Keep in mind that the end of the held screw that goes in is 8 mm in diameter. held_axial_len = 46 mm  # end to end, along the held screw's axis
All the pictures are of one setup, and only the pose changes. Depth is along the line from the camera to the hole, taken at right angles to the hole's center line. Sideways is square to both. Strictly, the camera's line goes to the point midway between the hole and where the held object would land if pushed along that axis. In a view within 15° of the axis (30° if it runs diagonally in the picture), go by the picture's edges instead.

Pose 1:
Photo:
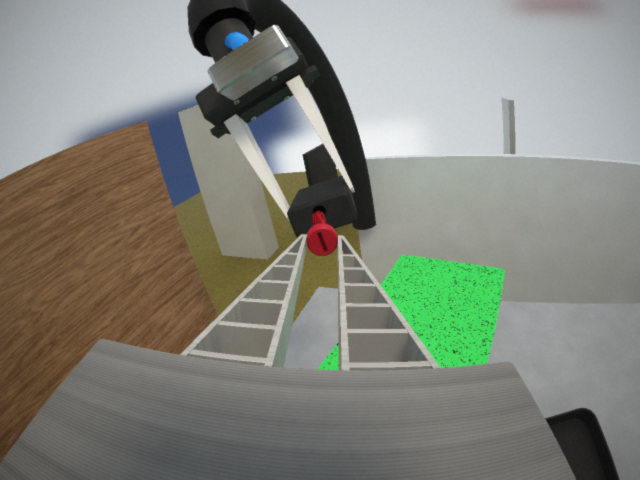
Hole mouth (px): (319, 212)
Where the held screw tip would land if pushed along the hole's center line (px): (319, 212)
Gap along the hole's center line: 11 mm

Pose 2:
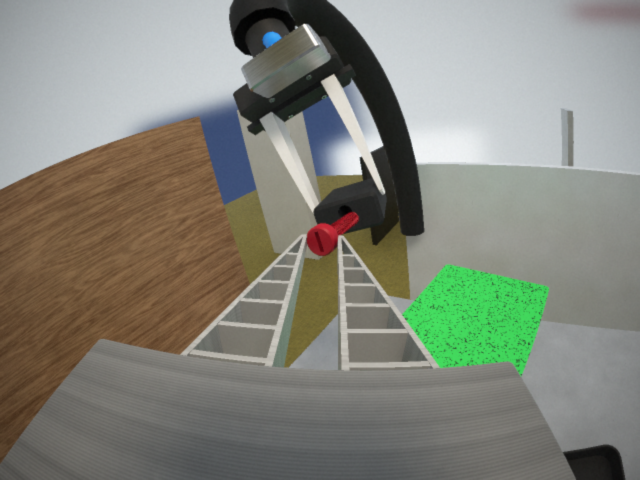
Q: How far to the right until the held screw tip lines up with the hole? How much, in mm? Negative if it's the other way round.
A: -6
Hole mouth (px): (345, 212)
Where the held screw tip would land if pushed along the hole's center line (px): (355, 213)
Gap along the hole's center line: 10 mm

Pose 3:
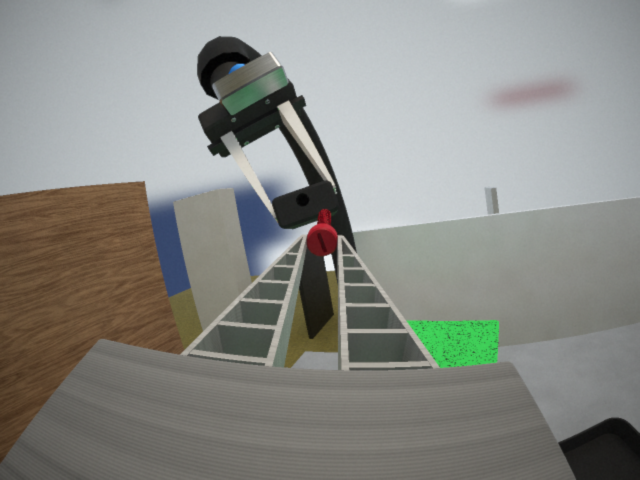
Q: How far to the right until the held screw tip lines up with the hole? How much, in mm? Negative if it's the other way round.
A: -15
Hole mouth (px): (302, 199)
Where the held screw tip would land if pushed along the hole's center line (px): (324, 216)
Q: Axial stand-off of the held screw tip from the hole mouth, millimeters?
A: Unclear when looking along the axis: roughly 15 to 37 mm. A look from the side would help.

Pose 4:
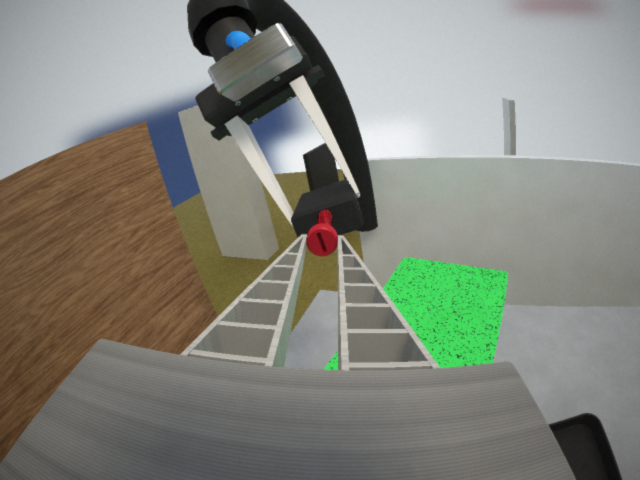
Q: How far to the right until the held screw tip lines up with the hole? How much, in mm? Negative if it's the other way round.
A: 0
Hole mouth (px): (324, 218)
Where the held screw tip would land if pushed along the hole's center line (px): (325, 214)
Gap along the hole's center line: 3 mm

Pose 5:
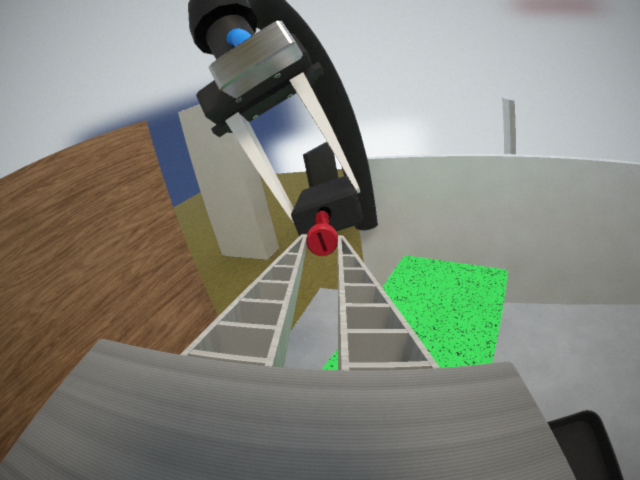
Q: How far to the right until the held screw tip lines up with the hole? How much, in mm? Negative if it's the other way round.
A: 1
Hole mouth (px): (324, 213)
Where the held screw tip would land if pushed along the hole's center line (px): (322, 214)
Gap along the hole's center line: 5 mm

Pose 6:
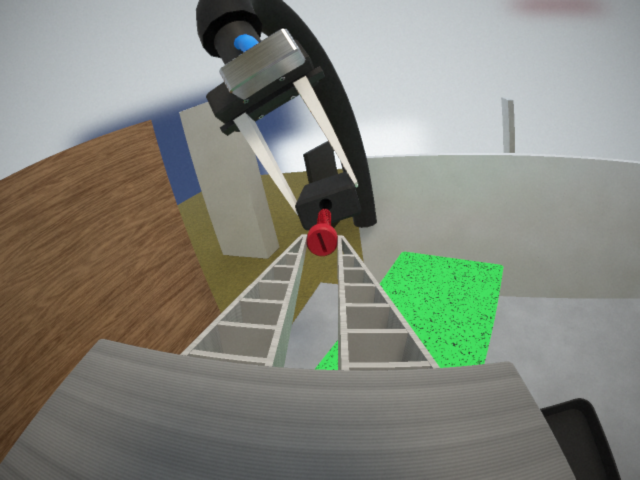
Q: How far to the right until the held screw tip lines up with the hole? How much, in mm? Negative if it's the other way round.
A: 0
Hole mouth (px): (325, 204)
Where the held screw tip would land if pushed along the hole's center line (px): (325, 204)
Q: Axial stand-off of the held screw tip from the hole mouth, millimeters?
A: Unclear from this far: roughly 19 to 42 mm. A closer look would settle it.

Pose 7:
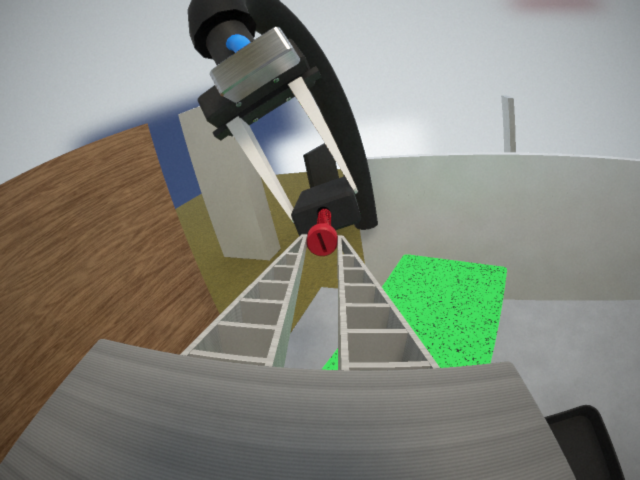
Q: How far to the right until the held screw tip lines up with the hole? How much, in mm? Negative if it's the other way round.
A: -1
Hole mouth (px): (323, 213)
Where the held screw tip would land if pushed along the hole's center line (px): (325, 210)
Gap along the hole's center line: 11 mm

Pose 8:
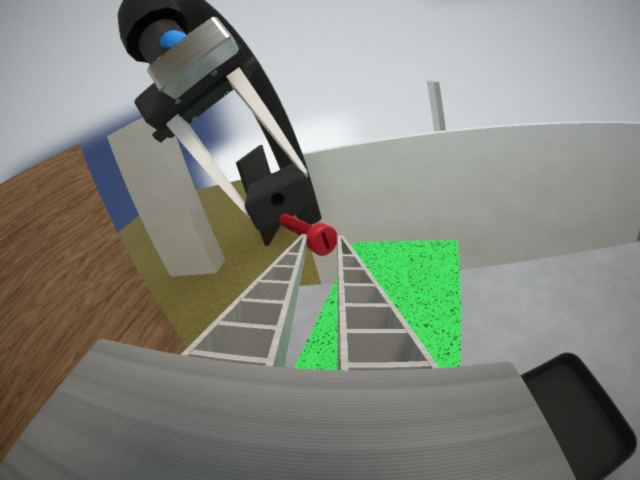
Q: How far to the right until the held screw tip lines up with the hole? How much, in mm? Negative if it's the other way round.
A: -3
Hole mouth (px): (277, 199)
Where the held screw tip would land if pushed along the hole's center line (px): (283, 214)
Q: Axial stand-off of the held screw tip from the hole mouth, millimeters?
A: Unclear when looking along the axis: roughly 8 to 29 mm. A look from the side would help.
